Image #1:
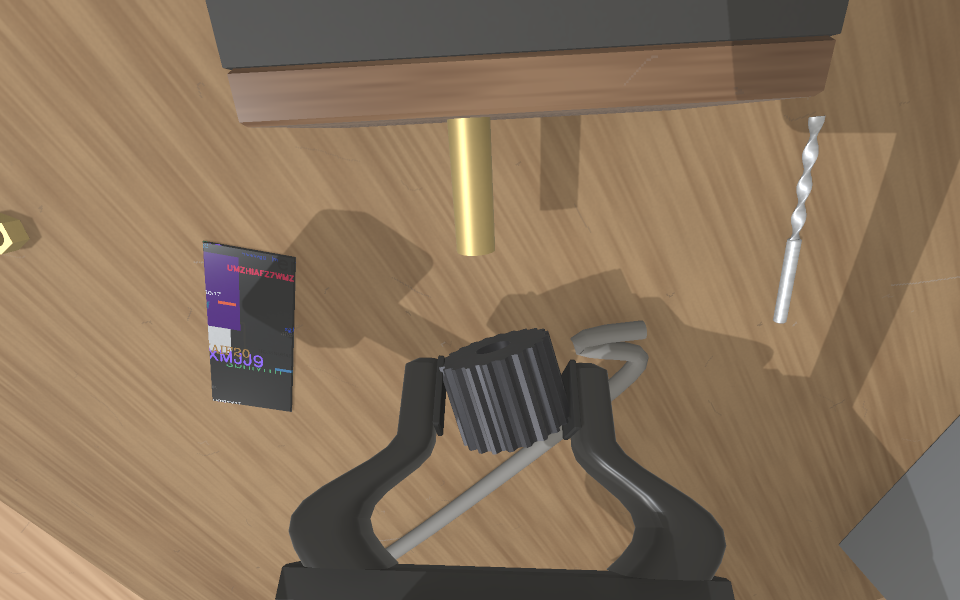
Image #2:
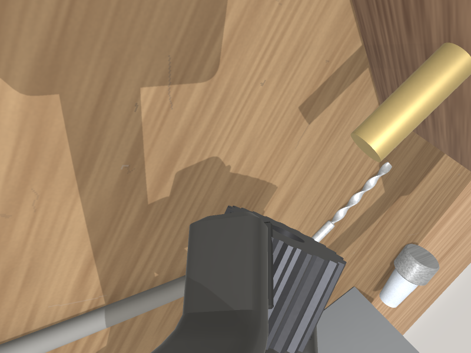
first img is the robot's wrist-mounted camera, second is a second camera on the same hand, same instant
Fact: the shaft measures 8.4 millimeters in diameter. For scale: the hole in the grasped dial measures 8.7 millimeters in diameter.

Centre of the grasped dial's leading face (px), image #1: (492, 347)
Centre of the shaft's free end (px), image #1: (476, 250)
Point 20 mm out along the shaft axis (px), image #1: (480, 332)
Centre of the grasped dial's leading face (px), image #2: (286, 233)
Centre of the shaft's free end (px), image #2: (365, 147)
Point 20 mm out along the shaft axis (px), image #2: (296, 215)
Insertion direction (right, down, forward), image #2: [0.71, -0.70, -0.02]
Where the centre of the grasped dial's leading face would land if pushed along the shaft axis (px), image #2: (368, 153)
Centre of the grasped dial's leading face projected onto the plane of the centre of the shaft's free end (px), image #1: (488, 249)
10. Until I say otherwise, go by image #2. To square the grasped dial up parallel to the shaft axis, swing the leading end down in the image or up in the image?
Down
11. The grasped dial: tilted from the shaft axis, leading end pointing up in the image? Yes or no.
Yes
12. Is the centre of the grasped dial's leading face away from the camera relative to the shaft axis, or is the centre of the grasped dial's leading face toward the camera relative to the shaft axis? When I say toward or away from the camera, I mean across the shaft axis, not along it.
Away
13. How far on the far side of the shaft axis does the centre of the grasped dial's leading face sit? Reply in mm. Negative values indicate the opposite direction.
+2
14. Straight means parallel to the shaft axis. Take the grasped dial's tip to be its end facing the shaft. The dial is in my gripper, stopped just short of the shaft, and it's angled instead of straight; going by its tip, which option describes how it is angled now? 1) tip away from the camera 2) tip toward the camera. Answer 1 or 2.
2
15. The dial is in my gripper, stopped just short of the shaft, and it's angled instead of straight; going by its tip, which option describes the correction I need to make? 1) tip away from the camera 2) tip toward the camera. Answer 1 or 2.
1
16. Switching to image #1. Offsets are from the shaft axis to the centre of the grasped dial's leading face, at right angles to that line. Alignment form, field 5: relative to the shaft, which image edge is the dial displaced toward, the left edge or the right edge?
Right edge
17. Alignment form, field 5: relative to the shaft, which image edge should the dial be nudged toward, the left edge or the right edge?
Left edge
